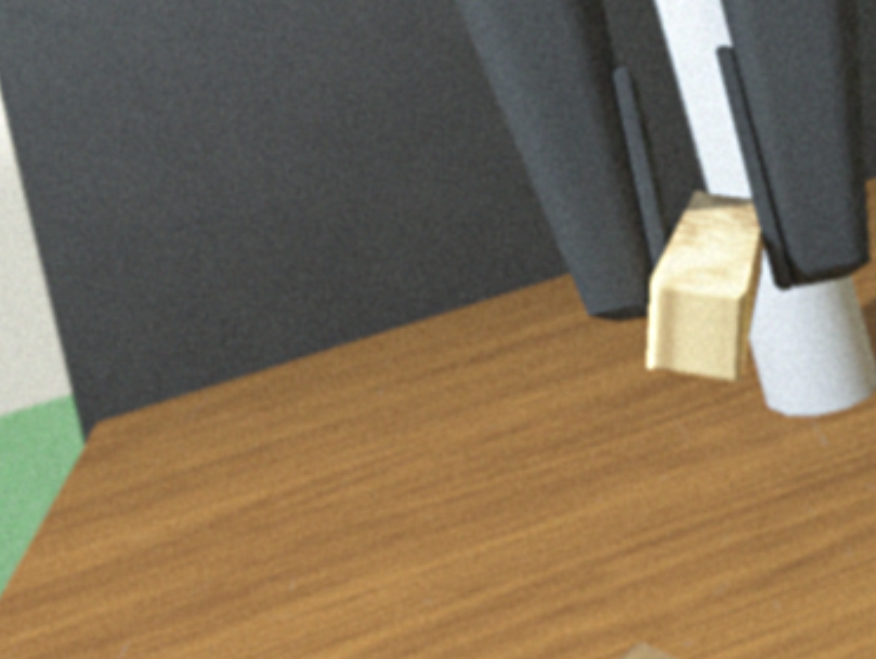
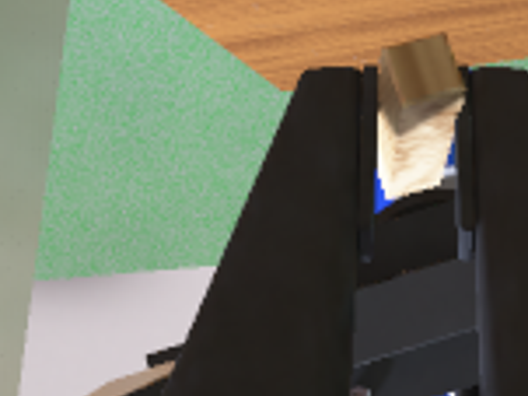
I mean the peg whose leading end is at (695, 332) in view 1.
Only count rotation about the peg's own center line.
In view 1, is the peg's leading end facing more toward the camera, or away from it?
toward
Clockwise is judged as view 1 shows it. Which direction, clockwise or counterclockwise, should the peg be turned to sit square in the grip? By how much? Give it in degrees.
18° counterclockwise
